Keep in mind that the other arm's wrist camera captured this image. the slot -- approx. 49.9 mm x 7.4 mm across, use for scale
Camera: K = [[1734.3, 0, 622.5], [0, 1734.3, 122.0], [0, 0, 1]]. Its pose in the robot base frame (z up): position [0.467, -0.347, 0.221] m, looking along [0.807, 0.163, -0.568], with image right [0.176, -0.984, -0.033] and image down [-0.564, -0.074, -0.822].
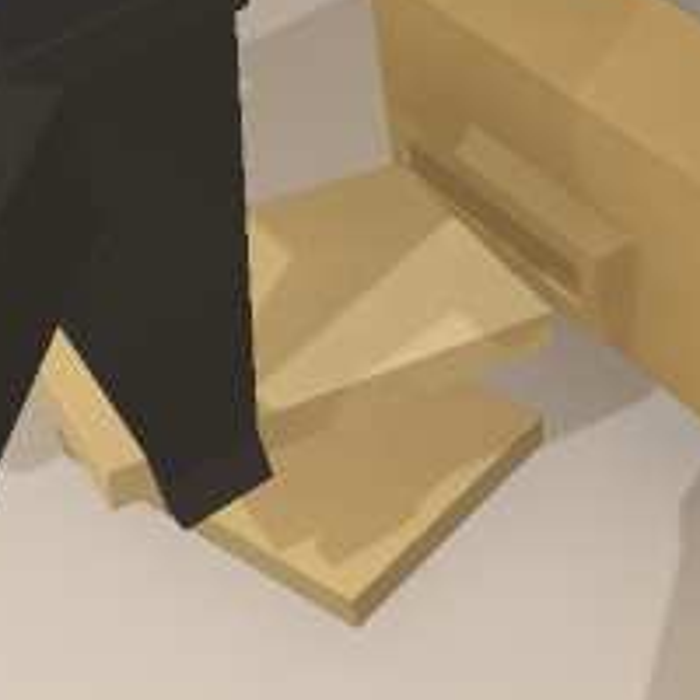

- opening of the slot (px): [488, 216]
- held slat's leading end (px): [471, 248]
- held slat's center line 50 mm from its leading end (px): [181, 345]
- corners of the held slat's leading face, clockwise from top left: [398, 161], [552, 310], [551, 345], [399, 194]
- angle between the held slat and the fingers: 78°
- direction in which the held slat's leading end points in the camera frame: [0.82, -0.25, 0.51]
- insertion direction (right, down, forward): [0.77, -0.38, 0.51]
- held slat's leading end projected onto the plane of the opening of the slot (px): [513, 226]
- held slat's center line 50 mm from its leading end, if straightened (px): [197, 388]
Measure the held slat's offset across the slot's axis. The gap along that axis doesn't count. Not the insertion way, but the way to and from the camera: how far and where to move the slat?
7.1 mm farther from the camera
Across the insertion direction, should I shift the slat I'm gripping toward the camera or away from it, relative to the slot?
I should shift it away from the camera.
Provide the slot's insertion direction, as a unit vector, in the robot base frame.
[0.76, -0.65, 0.00]
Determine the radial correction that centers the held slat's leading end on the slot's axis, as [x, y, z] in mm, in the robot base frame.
[4.9, 5.7, -2.2]
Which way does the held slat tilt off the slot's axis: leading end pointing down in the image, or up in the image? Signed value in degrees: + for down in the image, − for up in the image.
+8
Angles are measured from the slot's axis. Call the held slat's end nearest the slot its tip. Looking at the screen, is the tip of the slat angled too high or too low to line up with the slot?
Too low
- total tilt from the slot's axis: 8°
